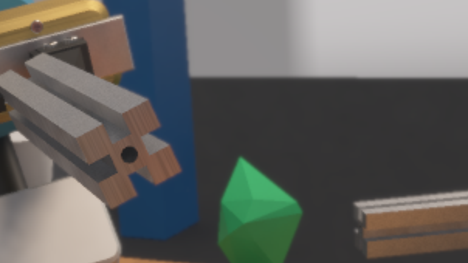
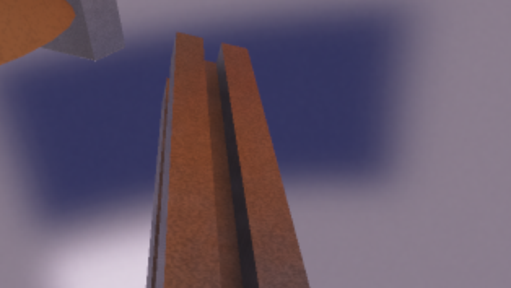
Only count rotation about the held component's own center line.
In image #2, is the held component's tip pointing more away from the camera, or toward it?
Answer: away

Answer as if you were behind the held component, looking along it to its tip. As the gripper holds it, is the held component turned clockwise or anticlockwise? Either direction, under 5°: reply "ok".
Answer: clockwise
